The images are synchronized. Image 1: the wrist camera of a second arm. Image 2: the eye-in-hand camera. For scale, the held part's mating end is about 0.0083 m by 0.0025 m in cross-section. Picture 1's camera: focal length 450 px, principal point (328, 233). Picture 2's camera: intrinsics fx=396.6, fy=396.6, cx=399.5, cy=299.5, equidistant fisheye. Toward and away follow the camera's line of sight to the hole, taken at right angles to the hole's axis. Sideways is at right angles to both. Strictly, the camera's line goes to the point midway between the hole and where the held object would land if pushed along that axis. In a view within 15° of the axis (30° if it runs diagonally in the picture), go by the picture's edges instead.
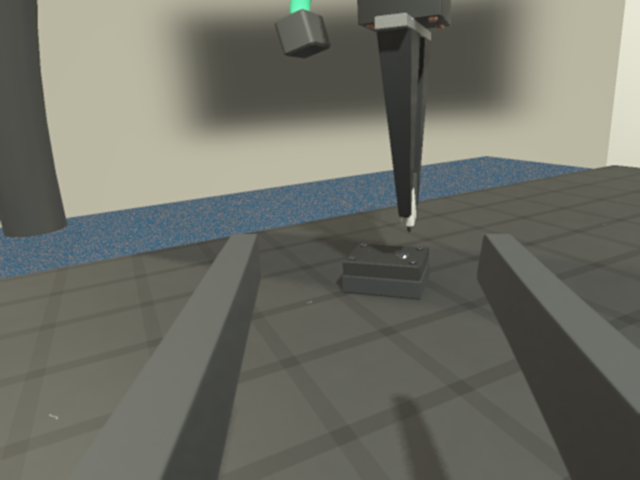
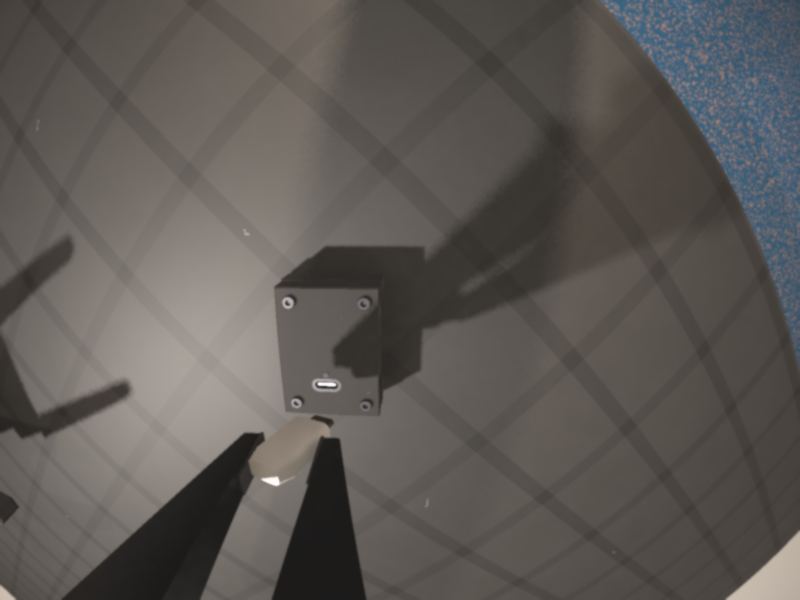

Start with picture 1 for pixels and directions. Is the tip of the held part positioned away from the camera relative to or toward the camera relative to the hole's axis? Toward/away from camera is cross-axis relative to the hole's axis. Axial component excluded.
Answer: away

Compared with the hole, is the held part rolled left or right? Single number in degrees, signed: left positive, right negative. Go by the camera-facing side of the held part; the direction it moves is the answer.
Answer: -0.8

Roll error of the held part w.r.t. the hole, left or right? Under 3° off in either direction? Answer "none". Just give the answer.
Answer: none
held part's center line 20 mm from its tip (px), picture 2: (290, 449)
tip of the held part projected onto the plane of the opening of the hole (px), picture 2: (332, 393)
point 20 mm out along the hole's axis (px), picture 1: (403, 227)
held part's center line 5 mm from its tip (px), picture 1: (409, 222)
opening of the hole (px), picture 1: (404, 255)
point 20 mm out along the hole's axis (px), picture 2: (316, 411)
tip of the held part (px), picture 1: (409, 228)

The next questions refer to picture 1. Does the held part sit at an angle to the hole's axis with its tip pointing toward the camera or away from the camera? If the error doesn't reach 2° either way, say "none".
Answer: away

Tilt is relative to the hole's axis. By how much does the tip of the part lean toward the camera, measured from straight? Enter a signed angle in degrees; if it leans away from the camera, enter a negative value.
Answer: -21.3°

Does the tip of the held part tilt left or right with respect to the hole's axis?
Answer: right
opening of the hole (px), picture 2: (326, 385)
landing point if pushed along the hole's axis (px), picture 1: (410, 255)
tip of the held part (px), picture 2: (324, 419)
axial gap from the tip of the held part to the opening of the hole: 18.8 mm

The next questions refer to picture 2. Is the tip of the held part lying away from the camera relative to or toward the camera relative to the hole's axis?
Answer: away

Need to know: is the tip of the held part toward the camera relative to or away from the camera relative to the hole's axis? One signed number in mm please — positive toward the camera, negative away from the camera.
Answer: -2.8
